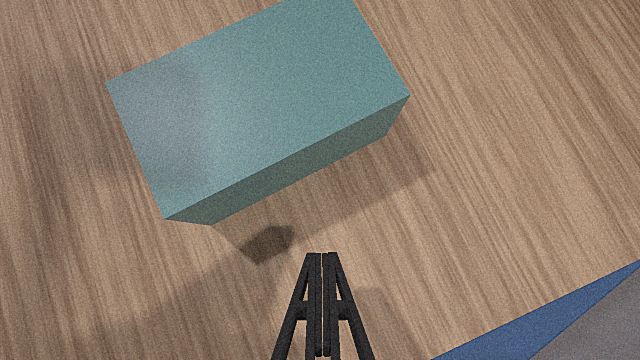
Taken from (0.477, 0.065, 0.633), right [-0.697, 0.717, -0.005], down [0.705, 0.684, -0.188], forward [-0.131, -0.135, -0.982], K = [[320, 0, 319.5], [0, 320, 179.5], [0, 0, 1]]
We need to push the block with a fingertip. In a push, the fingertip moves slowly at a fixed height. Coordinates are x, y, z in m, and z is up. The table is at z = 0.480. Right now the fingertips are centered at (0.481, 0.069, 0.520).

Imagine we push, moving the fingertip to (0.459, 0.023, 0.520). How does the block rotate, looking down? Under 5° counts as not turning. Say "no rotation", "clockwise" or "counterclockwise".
no rotation

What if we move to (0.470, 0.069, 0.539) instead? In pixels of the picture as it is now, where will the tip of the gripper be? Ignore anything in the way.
(348, 233)

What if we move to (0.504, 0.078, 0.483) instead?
(300, 305)

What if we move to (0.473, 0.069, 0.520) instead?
(337, 240)

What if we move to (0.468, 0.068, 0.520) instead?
(345, 230)
